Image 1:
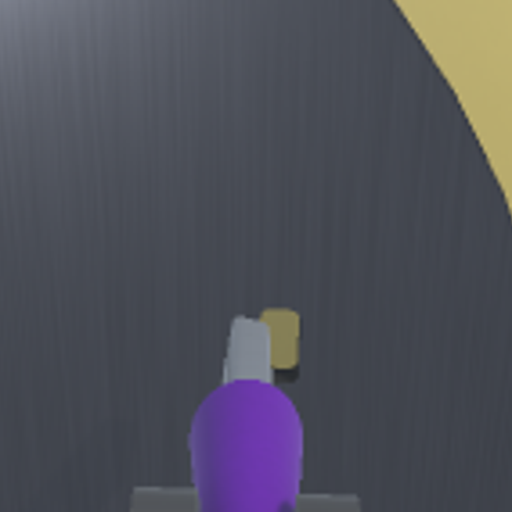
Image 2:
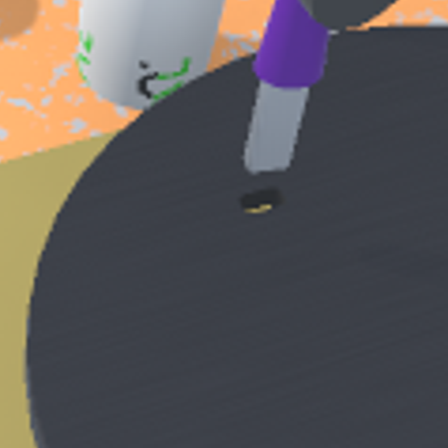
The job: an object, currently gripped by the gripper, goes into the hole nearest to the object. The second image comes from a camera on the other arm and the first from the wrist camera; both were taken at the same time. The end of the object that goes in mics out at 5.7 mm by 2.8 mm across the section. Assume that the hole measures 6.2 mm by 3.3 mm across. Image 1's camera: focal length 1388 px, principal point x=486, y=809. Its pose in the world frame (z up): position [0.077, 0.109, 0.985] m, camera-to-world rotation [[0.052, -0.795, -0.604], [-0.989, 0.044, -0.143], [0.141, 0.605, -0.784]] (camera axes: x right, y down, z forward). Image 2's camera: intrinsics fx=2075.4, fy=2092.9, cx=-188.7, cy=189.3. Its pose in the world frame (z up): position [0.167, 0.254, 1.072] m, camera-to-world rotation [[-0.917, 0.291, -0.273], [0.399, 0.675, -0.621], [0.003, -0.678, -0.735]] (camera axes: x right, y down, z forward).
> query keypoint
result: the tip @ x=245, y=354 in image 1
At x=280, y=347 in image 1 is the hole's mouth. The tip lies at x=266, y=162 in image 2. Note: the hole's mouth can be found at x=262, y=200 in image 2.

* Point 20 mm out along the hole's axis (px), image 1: x=286, y=440
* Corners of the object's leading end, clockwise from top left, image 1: x=233, y=314, x=270, y=322, x=256, y=394, x=220, y=386
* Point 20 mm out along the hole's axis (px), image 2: x=288, y=92
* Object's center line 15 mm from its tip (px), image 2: x=286, y=78
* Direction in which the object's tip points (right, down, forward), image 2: [0.00, 0.68, 0.74]
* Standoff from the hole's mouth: 11.2 mm
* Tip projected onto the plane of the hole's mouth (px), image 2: x=252, y=221
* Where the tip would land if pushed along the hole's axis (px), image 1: x=244, y=307
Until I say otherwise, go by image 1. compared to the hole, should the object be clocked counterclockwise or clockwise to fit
counterclockwise
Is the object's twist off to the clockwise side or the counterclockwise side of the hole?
clockwise
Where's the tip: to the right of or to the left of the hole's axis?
Left
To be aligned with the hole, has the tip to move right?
Yes
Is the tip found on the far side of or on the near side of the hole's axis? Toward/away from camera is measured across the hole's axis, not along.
Near side
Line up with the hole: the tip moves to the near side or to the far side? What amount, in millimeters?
3.2 mm to the far side
